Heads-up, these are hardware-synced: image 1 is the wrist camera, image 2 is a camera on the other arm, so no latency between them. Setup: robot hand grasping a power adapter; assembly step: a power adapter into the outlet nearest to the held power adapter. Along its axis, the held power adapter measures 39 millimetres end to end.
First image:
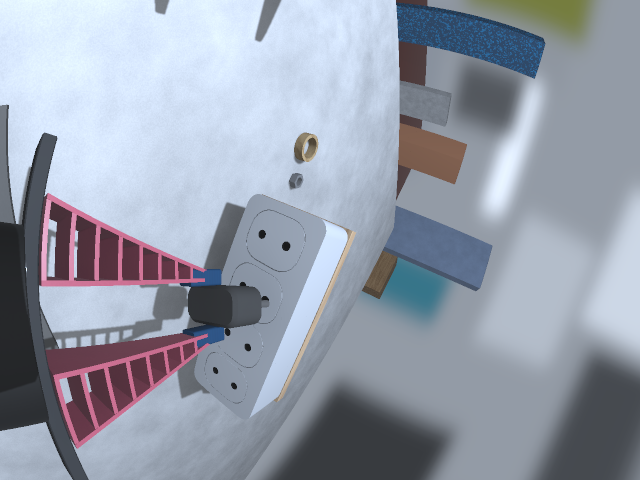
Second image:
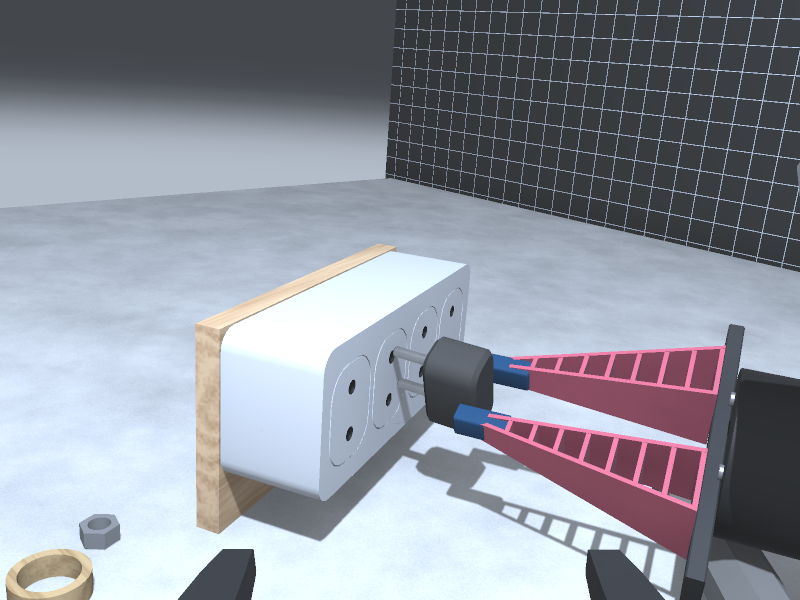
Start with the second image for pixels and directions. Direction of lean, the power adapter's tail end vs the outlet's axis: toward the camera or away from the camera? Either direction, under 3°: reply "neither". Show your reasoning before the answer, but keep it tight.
If it were straight, the power adapter would be seen about 70° from end-on
It's seen about 68° from end-on
Its tail end leans 70 - 68 = 2° toward the camera, so its leading end points away from the camera
Answer: neither
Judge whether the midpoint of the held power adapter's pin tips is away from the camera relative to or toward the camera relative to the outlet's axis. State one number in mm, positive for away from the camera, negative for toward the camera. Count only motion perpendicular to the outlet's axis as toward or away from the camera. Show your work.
The second image: leading end at (396, 366), outlet at (390, 378)
The first image: leading end at (254, 302), outlet at (253, 293)
Let g be the gap along the axis, d the offset away from the second image's camera, and s the offset downward in the second image
s ≈ -5.3 mm
In the second image it looks 1.6 mm out along the axis: 0.94 g + 0.35 d = 1.6
In the first image it looks 6.0 mm across the axis (down is positive): 0.52 d - 0.85 s = 6.0
Solving: g = 0.6 mm, d = 2.9 mm
Answer: 2.9
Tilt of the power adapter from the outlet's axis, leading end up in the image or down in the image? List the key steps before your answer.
Leading end at (396, 366)
30 mm back along its center line: (463, 387)
If it were straight, that would be at (465, 382)
The difference has a component of 5.4 px down in the image
At about 2.5 px/mm, that's 5.4 / 2.5 = 2.2 mm
Its tail end leans asin(2.2 / 30) = 4° that way, so its leading end points up in the image
Answer: up
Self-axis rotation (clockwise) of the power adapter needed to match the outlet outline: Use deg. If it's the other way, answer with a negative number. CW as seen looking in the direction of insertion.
26
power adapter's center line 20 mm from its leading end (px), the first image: (233, 304)
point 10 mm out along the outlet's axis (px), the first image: (243, 294)
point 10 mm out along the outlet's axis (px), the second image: (412, 383)
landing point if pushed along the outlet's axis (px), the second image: (395, 366)
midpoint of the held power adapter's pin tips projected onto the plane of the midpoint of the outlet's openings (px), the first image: (255, 302)
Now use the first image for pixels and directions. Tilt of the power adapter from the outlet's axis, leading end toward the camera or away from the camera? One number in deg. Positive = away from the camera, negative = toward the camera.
-1
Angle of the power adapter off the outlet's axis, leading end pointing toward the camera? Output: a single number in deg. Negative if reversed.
1
